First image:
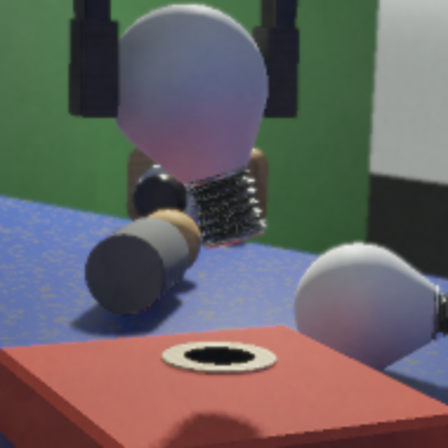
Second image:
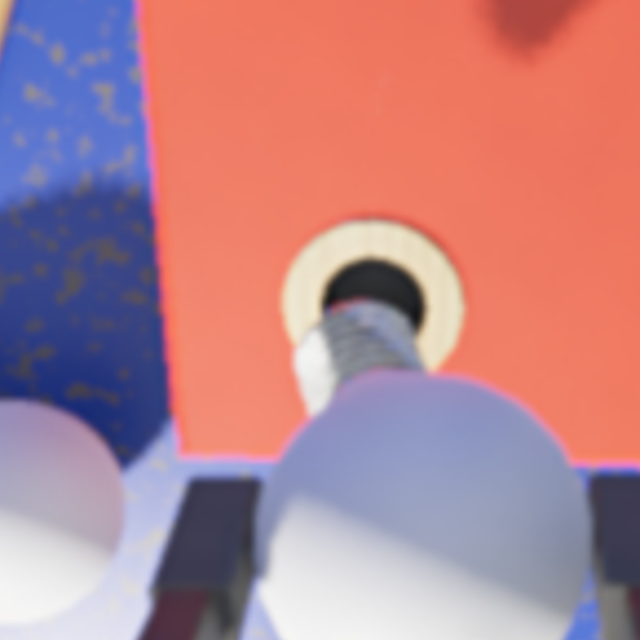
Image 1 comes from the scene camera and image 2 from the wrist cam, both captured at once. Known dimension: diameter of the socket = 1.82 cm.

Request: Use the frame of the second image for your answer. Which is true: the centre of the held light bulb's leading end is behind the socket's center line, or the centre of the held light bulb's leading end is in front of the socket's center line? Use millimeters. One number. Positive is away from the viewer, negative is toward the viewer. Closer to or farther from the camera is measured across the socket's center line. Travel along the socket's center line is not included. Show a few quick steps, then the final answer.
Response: The second image: leading end at [355, 350], socket at [373, 307]
The first image: leading end at [235, 239], socket at [219, 355]
Let g be the gap along the axis, d the offset away from the second image's camera, and s the offset to the right in the second image
s ≈ -1.5 mm
In the second image it looks 6.4 mm out along the axis: 0.37 g + 0.93 d + 0.01 s = 6.4
In the first image it looks 28.7 mm out along the axis: 0.97 g + 0.25 d - 0.06 s = 28.7
Solving: g = 30.9 mm, d = -5.4 mm
Final answer: -5.4
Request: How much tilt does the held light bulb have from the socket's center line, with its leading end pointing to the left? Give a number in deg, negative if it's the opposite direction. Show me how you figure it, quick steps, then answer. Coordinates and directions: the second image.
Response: Leading end at [355, 350]
50 mm back along its center line: [448, 604]
If it were straight, that would be at [317, 539]
The difference has a component of 143.9 px to the right
At about 9.36 px/mm, that's 143.9 / 9.36 = 15.4 mm
Its rear end leans asin(15.4 / 50) = 18° that way, so its leading end points to the left
Final answer: 18
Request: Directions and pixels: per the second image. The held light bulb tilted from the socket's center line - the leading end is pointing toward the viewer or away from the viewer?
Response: Toward
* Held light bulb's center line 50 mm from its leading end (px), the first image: [174, 42]
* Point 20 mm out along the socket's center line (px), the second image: [364, 356]
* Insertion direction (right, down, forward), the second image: [-0.01, -0.44, 0.90]
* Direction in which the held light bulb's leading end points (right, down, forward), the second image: [-0.28, -0.60, 0.75]
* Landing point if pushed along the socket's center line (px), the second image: [370, 275]
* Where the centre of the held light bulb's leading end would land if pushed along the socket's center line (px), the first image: [230, 360]
